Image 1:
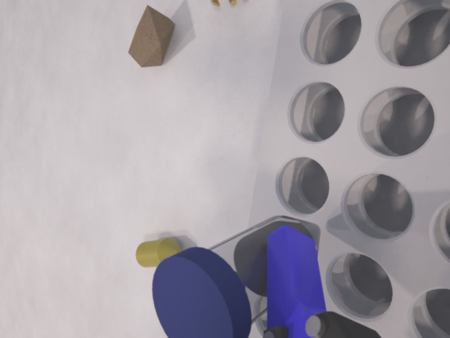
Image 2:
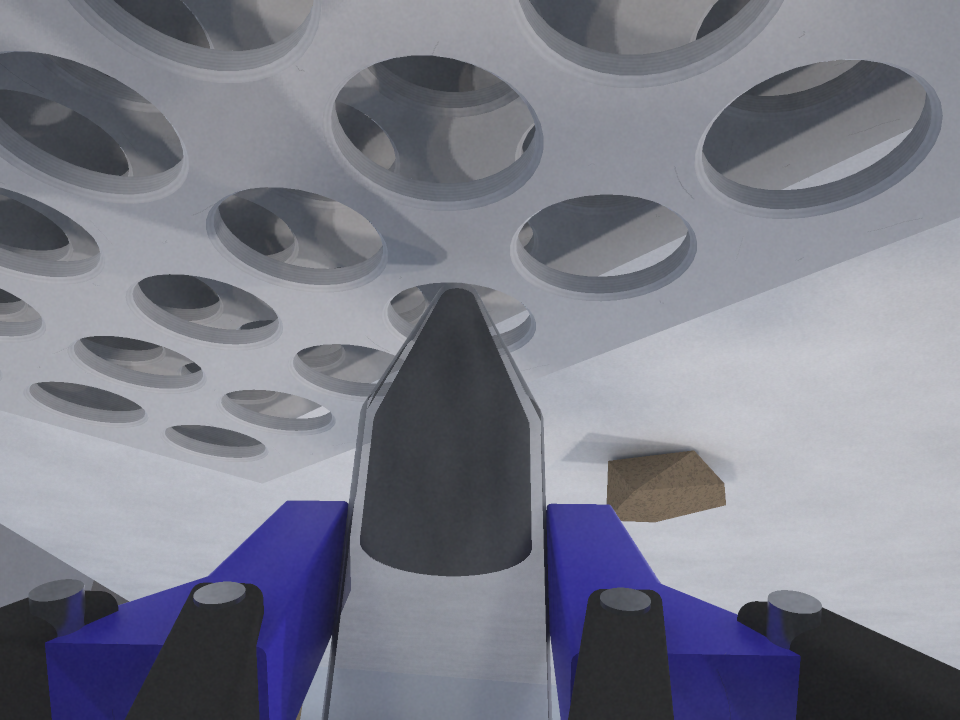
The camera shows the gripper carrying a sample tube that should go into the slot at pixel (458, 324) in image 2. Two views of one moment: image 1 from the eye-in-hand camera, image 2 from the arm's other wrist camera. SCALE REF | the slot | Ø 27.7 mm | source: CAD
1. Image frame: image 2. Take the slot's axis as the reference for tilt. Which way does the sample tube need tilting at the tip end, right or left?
Right

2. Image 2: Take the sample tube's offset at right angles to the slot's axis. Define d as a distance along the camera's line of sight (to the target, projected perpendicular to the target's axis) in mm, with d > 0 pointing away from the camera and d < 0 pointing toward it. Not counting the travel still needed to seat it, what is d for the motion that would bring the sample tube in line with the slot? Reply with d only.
21.4

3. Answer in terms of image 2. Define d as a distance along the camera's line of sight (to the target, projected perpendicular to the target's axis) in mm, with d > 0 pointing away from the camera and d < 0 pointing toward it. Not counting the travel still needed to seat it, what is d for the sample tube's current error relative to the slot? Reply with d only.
-21.4

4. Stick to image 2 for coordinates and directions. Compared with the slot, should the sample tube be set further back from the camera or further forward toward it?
Further back

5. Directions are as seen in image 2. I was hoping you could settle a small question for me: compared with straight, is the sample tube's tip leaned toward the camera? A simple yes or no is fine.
No
